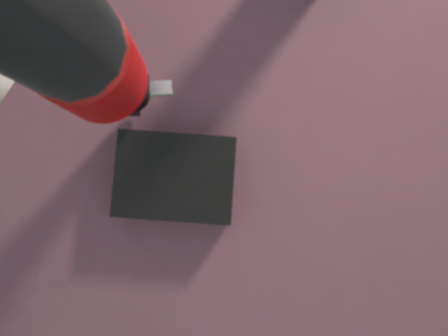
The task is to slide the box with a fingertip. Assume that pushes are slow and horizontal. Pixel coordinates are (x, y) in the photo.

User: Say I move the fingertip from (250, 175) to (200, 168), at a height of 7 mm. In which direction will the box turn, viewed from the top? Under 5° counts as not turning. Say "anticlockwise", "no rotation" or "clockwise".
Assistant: anticlockwise
